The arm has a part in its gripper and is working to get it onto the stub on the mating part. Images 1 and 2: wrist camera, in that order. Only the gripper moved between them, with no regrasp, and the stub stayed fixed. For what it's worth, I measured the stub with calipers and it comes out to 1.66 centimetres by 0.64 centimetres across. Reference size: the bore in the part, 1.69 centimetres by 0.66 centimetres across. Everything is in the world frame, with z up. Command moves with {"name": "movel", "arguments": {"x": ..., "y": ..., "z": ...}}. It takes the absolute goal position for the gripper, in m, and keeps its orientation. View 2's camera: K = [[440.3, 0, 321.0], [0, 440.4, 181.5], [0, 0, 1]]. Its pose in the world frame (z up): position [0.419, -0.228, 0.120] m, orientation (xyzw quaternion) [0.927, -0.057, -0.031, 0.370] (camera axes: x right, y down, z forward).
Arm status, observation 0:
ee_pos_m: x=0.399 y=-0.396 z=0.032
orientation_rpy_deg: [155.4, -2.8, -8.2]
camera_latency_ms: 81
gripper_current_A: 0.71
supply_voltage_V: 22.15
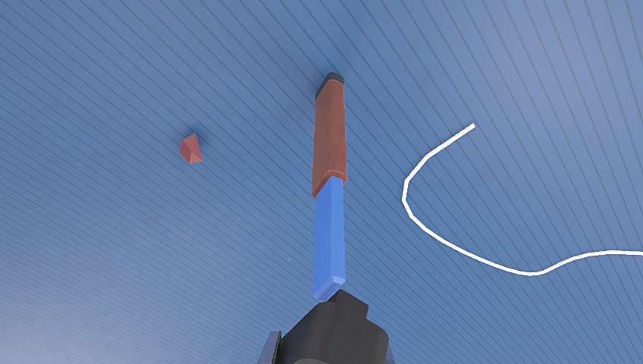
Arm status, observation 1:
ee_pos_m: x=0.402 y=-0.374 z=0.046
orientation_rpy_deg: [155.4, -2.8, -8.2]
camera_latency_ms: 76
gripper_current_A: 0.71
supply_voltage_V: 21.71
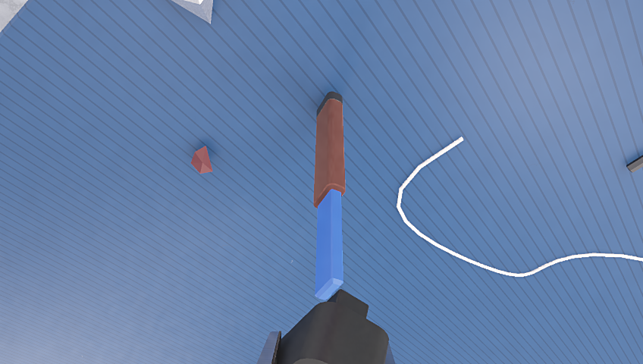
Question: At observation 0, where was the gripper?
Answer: x=0.399 y=-0.396 z=0.032
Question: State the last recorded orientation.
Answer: [155.4, -2.8, -8.2]
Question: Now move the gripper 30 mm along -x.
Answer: {"name": "movel", "arguments": {"x": 0.372, "y": -0.374, "z": 0.046}}
